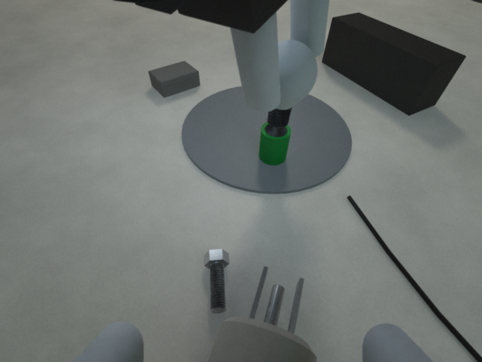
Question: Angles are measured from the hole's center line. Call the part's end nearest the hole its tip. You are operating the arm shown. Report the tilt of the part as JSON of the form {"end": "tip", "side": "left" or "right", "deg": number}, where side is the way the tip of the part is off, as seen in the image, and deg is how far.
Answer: {"end": "tip", "side": "left", "deg": 2}
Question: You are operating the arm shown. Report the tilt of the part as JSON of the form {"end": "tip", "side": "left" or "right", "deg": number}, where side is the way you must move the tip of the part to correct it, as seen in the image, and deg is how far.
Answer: {"end": "tip", "side": "right", "deg": 2}
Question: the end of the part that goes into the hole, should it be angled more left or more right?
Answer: right
